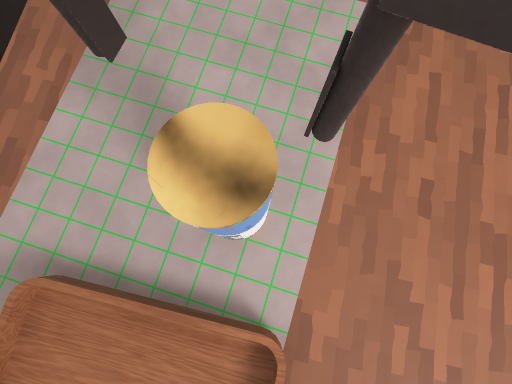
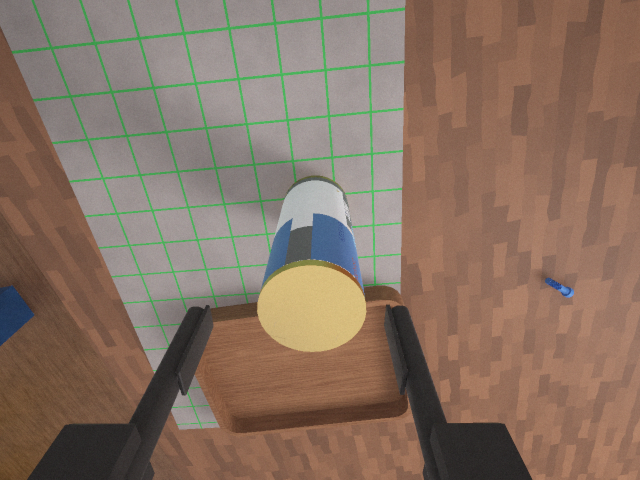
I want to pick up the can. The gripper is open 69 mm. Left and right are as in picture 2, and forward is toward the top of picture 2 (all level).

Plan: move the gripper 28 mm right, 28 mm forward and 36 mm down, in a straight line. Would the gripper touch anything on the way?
No.
